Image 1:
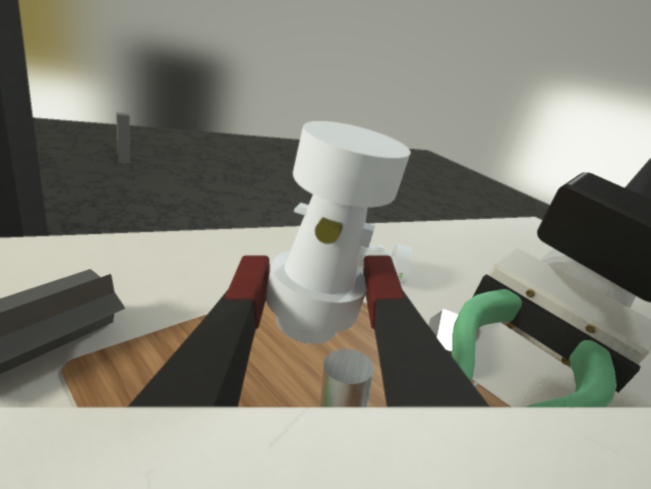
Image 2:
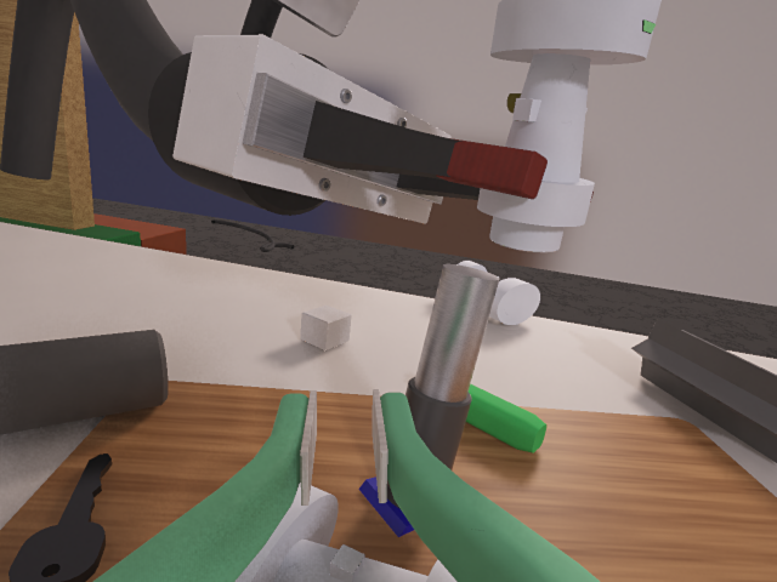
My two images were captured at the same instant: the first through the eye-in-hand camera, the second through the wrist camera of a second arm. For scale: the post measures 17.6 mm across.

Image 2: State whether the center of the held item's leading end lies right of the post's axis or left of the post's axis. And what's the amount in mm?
Right, 13 mm
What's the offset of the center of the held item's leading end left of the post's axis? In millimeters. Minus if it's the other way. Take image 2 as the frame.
-13
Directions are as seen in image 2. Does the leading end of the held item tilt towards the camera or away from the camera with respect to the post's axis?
Away
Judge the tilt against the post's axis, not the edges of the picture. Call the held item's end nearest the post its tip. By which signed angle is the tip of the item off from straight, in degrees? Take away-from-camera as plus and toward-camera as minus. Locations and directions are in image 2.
+8.7°
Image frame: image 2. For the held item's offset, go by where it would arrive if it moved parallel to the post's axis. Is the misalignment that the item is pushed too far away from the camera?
Yes
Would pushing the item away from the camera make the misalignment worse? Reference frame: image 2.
Yes
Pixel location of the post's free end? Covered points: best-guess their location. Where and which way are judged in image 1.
(348, 365)
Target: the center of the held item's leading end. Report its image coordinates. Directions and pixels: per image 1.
(306, 323)
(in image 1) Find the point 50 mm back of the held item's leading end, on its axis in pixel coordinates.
(343, 191)
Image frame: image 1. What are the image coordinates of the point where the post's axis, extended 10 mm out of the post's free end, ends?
(351, 342)
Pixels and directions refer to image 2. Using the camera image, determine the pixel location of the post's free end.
(471, 271)
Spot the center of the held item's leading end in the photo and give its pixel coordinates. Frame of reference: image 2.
(523, 242)
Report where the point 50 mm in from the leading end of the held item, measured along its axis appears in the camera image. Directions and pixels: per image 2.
(558, 71)
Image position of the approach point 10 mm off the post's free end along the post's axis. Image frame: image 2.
(479, 240)
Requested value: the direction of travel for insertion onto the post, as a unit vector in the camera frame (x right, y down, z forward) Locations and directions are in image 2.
[-0.21, 0.95, 0.23]
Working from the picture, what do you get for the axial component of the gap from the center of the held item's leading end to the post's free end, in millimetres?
12 mm
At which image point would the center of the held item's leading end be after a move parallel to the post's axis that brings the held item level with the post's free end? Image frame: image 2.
(513, 277)
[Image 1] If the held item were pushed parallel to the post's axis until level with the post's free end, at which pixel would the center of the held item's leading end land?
(304, 349)
